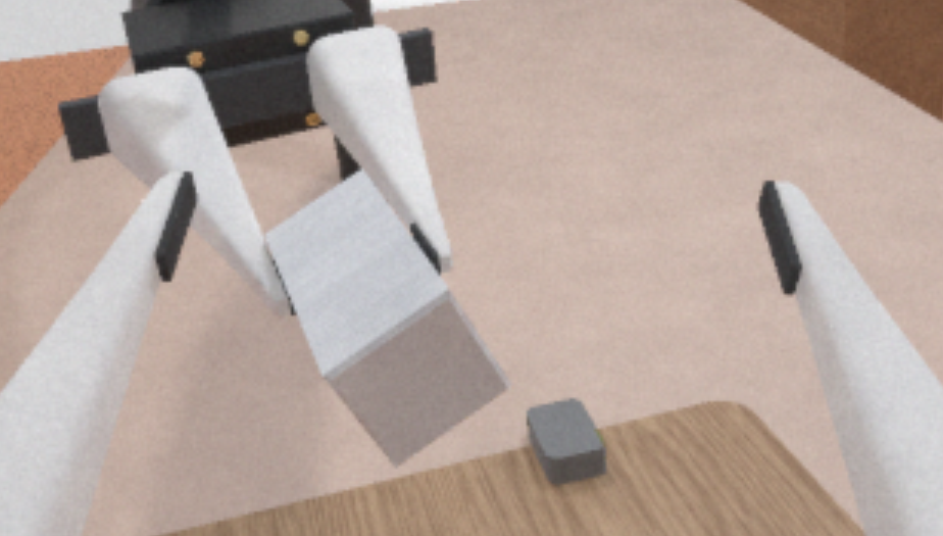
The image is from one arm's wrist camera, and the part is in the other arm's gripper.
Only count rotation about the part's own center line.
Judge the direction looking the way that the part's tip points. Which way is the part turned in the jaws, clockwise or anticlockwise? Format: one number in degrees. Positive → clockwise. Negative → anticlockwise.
22.9
